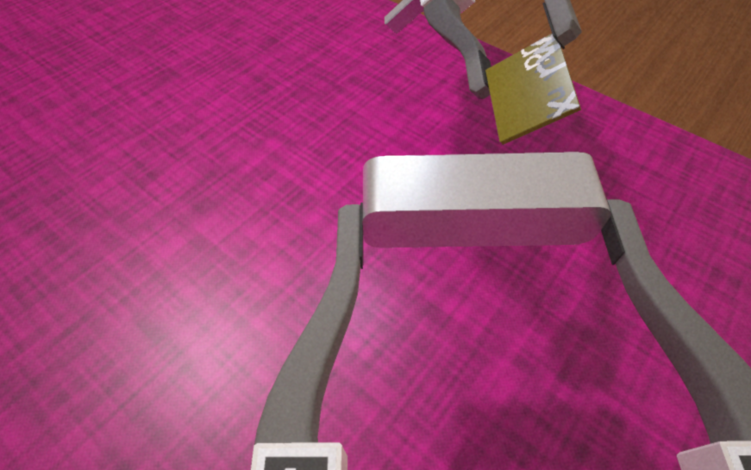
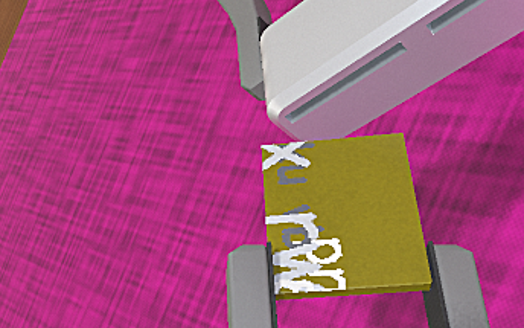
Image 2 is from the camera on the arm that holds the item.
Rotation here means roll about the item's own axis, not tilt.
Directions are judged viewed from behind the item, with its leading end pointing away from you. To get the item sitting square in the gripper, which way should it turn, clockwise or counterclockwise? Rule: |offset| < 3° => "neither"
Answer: Clockwise
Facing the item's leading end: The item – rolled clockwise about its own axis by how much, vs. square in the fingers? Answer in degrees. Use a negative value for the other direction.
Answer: 8
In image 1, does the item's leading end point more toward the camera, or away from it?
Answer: Toward
